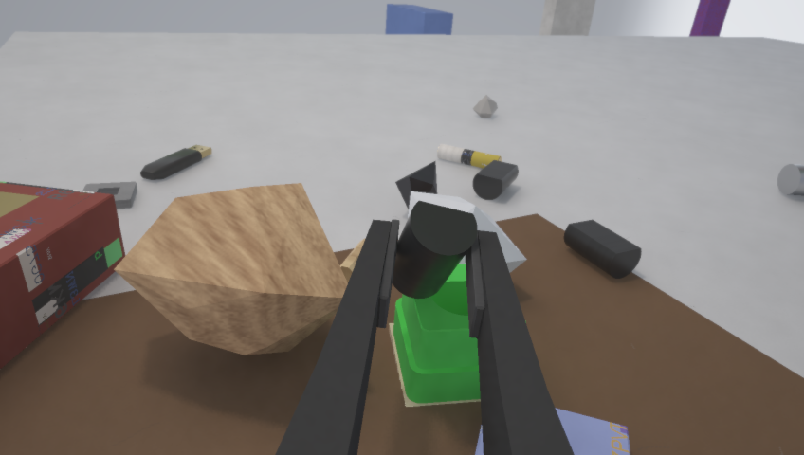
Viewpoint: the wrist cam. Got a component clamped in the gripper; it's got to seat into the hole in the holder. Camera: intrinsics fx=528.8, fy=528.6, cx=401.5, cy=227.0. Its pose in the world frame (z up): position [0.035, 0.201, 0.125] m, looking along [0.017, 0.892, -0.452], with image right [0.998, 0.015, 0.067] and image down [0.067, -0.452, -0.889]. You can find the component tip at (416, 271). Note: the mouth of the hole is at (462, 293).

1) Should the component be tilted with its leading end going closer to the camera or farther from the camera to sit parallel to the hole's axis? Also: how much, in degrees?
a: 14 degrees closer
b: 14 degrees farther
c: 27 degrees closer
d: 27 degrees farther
c

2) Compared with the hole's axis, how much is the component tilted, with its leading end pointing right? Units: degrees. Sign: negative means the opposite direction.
-12

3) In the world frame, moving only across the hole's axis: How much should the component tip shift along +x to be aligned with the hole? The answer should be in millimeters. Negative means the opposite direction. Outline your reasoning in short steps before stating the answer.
Move right ≈ 15.4 mm, along [0.99, -0.13, -0.02]
Move farther from the camera ≈ 0.9 mm, along [0.13, 0.99, 0.08]
x: 15.4 × 0.99 + 0.9 × 0.13 = 15.4 mm
Final answer: +15.4

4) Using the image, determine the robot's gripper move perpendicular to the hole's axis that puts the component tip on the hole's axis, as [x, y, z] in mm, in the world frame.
[15.4, -1.1, -0.3]

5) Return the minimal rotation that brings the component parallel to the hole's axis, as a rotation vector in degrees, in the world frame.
[-28, -9, 0]

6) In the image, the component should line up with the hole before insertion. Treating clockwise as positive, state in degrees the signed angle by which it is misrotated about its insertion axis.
+13°

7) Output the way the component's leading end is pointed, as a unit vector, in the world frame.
[-0.17, 0.54, -0.82]

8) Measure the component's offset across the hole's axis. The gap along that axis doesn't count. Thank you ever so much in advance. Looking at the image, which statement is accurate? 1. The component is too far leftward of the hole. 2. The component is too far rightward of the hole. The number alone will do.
1
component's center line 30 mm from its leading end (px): (443, 225)
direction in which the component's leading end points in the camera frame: [-0.21, 0.48, 0.85]
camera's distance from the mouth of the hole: 17.2 cm
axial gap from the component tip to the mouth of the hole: 6.7 mm
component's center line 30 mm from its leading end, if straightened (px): (426, 186)
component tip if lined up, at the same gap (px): (465, 276)
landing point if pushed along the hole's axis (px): (414, 287)
